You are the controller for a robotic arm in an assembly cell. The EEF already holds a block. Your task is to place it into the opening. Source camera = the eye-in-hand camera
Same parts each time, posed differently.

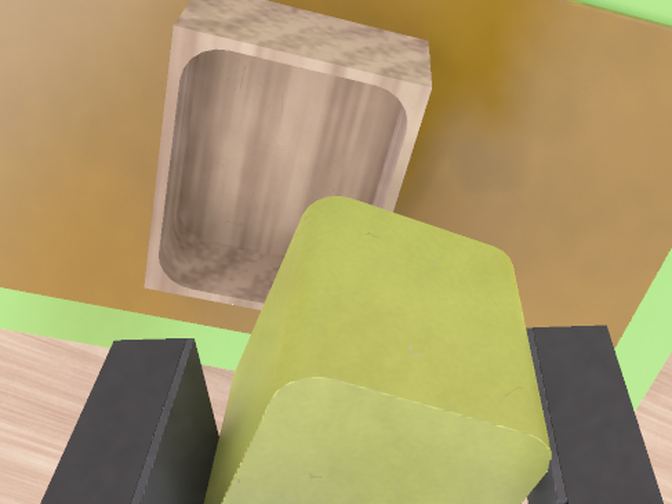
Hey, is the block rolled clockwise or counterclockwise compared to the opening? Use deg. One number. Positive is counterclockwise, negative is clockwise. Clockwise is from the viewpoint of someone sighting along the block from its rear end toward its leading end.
-8

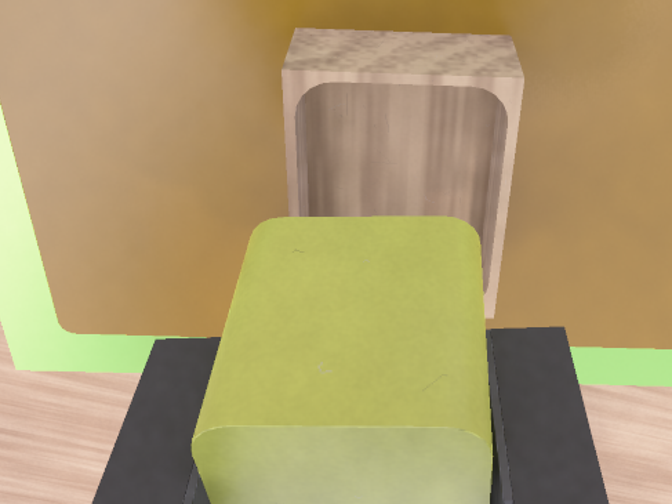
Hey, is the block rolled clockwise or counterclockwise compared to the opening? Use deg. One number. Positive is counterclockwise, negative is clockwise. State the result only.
4

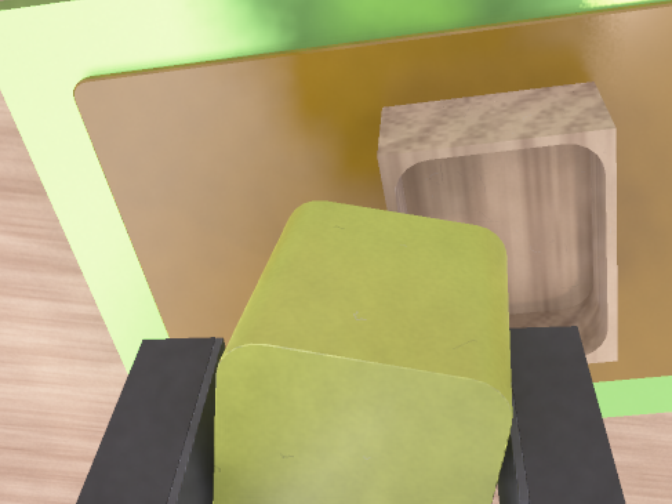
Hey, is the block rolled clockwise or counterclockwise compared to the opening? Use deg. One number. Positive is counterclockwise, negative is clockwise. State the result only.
-15

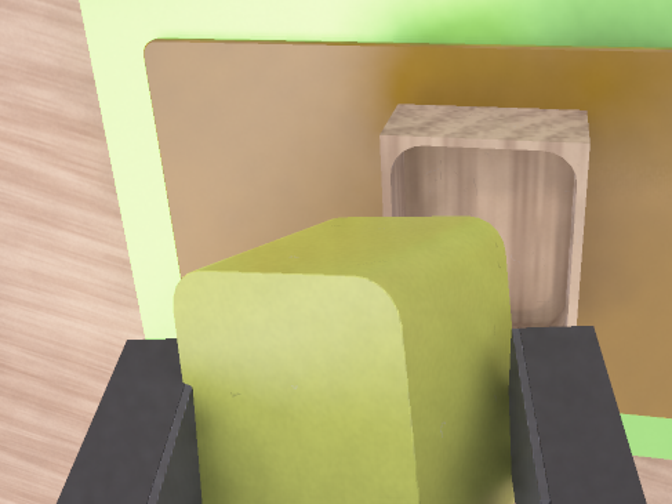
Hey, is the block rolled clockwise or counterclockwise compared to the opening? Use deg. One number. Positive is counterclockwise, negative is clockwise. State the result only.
9

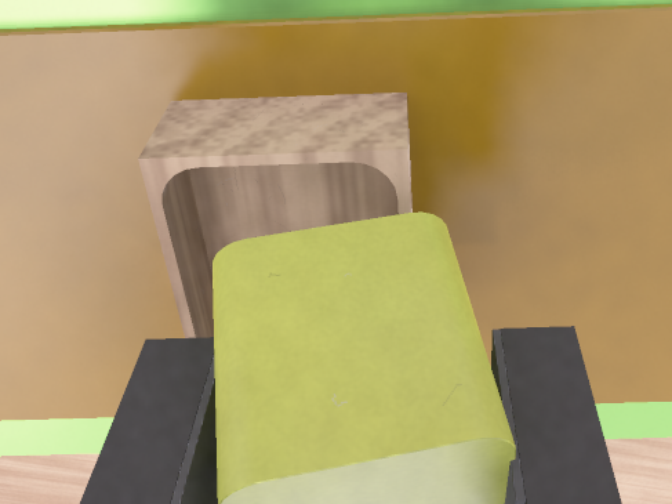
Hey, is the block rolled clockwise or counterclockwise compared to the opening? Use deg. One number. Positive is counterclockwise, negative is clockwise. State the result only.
0

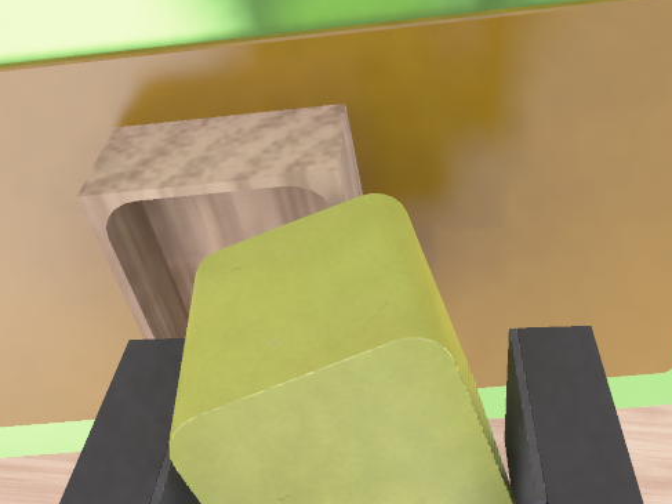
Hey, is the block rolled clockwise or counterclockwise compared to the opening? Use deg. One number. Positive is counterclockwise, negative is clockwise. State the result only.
12

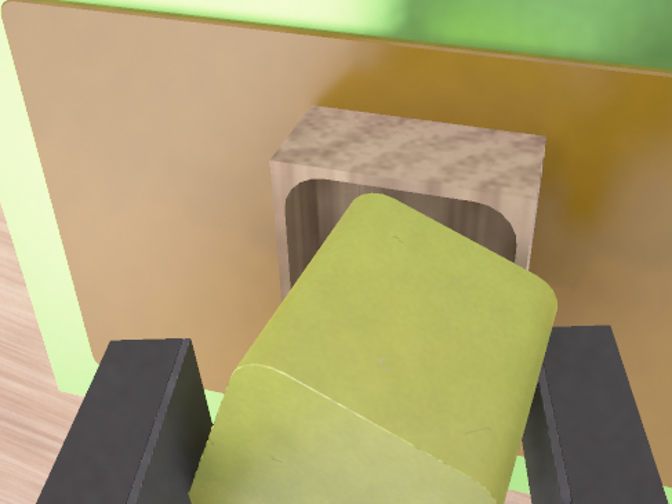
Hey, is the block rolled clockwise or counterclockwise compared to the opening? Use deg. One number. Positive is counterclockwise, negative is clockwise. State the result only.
-20

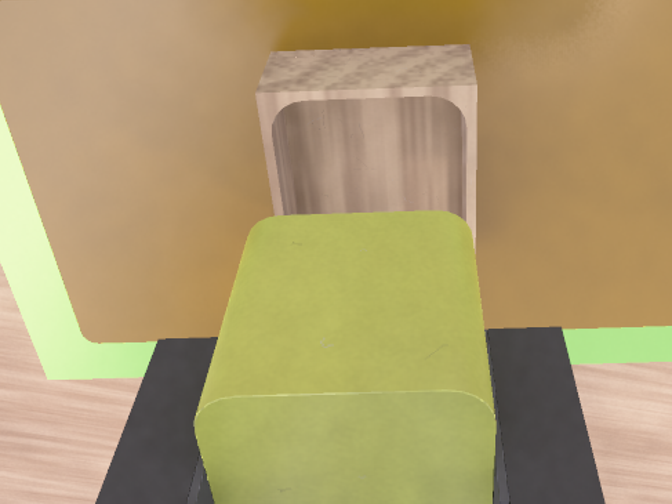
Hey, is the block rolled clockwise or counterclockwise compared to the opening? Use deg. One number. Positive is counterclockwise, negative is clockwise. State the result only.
0
